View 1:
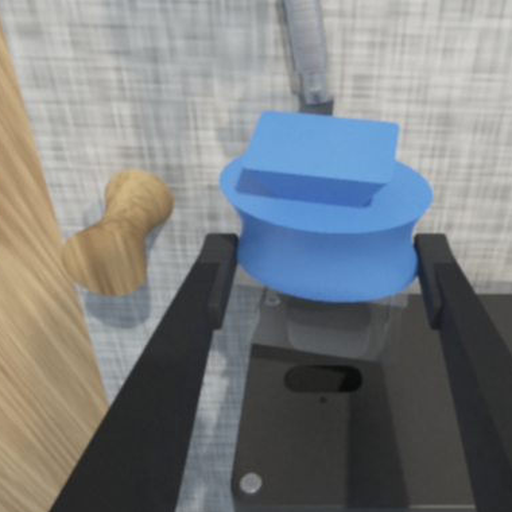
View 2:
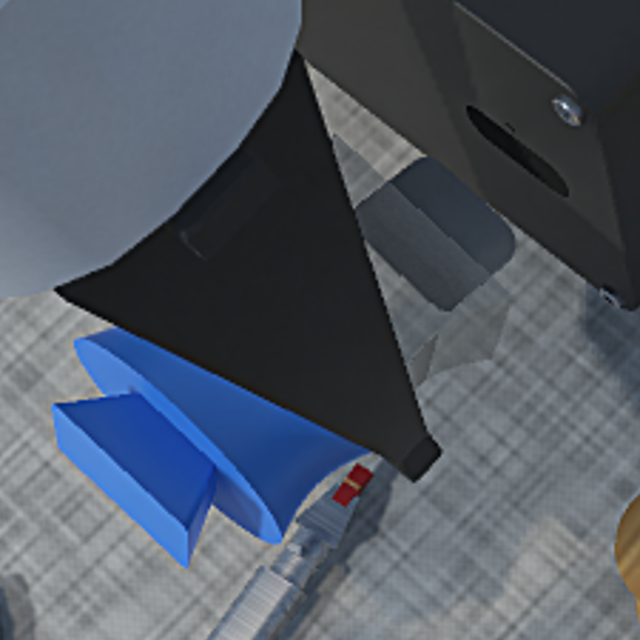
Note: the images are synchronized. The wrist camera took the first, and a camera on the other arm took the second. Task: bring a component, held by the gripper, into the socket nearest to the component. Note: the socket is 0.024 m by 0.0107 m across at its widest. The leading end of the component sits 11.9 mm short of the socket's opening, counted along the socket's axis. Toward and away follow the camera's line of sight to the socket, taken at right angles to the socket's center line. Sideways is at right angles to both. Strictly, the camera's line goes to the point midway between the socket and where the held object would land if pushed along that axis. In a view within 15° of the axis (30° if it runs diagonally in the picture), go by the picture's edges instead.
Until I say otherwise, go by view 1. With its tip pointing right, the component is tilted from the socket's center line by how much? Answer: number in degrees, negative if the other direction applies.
+1
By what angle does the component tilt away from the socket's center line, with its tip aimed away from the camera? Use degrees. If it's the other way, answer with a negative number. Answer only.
+16
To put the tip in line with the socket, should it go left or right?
Left
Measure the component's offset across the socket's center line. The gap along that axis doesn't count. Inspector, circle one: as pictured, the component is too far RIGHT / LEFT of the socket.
Right
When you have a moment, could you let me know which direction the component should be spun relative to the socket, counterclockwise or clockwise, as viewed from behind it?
Counterclockwise
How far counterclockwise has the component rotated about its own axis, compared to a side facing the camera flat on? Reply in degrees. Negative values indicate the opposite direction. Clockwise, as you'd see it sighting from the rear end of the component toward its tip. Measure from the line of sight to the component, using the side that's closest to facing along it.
-11
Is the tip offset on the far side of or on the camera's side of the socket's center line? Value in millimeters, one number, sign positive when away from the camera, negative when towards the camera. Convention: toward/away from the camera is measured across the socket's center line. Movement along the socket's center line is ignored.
+4.5
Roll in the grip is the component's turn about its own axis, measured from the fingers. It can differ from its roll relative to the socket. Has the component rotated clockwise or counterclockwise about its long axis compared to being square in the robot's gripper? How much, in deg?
Clockwise, 10°
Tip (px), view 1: x=328, y=339
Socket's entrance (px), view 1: x=323, y=378
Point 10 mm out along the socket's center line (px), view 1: x=323, y=355
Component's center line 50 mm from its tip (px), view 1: x=325, y=233
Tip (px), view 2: x=468, y=206
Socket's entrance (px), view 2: x=517, y=151
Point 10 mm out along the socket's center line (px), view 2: x=478, y=192
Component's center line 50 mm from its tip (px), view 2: x=253, y=380
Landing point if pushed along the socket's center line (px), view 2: x=514, y=158
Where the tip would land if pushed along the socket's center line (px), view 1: x=328, y=367
